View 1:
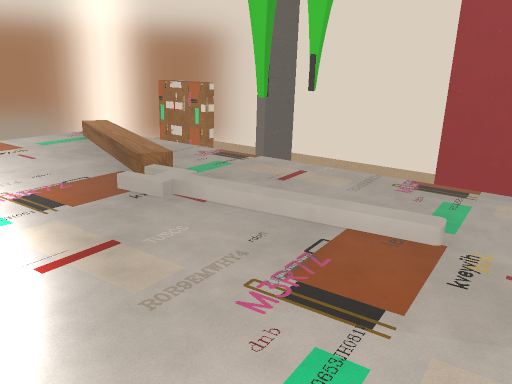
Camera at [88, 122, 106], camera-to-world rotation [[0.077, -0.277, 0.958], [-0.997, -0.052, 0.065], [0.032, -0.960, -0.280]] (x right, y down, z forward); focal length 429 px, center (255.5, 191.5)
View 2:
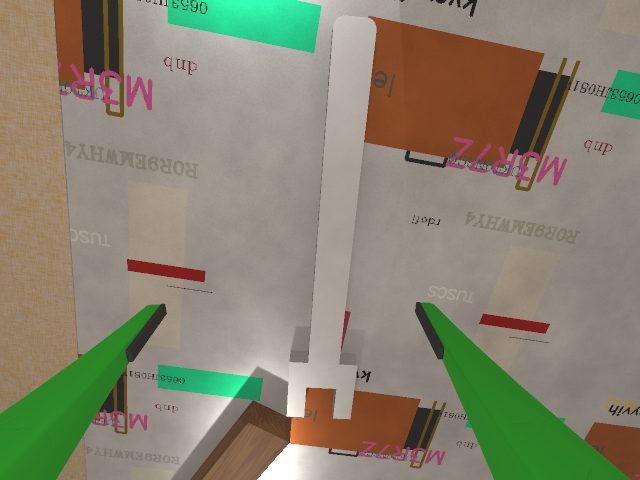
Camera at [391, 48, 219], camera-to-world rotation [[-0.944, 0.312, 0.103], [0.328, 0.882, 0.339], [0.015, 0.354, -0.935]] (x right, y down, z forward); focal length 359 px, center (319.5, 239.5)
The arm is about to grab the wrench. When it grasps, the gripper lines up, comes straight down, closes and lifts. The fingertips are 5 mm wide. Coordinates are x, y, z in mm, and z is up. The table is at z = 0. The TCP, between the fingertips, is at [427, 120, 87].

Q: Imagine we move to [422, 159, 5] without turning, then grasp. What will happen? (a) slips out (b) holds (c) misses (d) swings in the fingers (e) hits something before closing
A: b

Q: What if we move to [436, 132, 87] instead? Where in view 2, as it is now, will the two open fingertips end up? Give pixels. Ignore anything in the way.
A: [162, 335] and [402, 333]

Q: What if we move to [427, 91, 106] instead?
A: [105, 268] and [409, 267]
